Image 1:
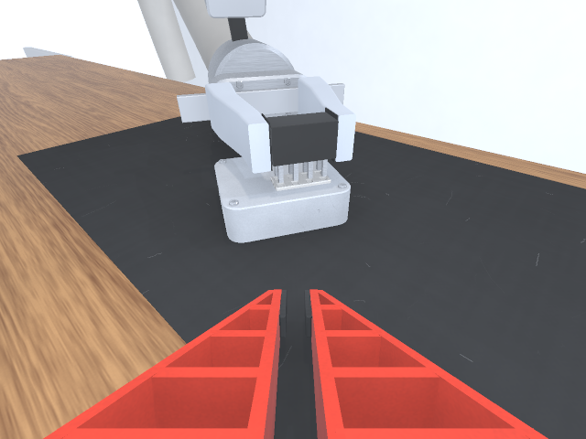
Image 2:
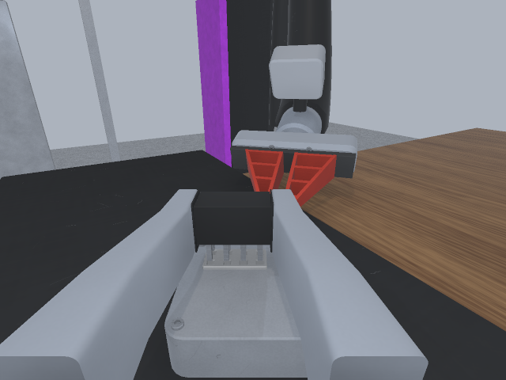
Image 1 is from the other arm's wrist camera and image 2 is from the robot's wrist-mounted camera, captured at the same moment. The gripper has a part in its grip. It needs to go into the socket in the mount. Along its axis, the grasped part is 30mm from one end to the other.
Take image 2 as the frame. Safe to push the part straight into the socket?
Yes. It's lined up and straight, so push it straight in.
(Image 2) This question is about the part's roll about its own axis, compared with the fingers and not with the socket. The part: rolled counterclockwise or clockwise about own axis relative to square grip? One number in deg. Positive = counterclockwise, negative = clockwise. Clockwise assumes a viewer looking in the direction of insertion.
0
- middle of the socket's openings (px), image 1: (300, 178)
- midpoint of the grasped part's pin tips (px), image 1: (300, 175)
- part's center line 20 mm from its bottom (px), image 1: (300, 139)
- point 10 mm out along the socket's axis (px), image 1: (300, 161)
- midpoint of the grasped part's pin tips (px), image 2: (235, 254)
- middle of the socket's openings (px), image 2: (235, 257)
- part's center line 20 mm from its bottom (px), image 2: (234, 218)
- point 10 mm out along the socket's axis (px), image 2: (235, 239)
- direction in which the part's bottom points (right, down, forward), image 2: [0.00, 0.92, 0.39]
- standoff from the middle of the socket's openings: 1.7 mm
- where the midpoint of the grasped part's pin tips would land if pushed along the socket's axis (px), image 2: (235, 257)
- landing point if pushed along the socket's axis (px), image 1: (300, 178)
